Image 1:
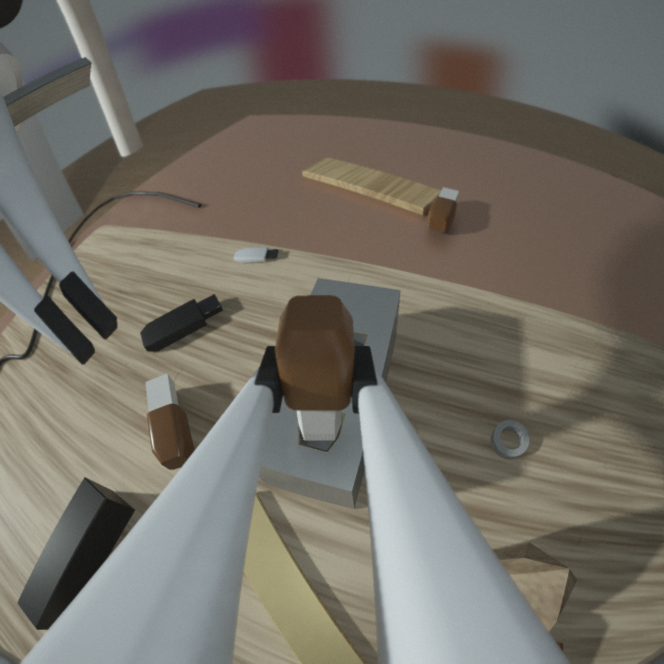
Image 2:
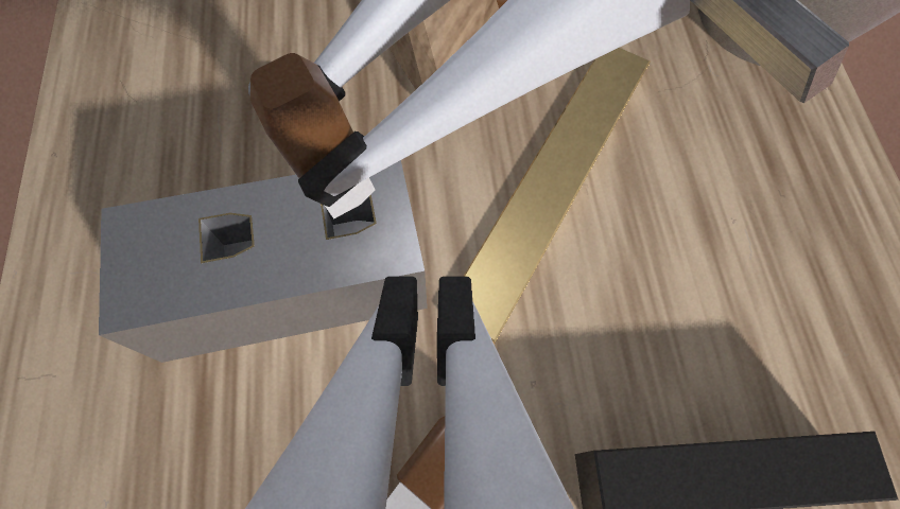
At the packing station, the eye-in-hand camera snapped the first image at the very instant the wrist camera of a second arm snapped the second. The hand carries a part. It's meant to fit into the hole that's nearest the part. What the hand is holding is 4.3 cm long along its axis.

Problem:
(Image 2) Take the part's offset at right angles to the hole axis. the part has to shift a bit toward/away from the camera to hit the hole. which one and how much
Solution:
toward, 1.6 mm
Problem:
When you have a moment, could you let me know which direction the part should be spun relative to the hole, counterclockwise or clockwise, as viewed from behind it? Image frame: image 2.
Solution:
Clockwise
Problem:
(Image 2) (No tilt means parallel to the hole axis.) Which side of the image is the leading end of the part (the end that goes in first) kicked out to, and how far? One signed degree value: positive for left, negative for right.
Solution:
-8°
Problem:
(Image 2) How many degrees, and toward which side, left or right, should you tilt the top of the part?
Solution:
8 degrees, right
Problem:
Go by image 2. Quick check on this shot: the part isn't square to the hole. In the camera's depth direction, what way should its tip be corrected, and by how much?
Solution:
Away from the camera, 3°
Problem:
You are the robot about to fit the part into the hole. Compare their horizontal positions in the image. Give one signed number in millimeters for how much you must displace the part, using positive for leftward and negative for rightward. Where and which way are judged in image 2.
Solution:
+1.6 mm
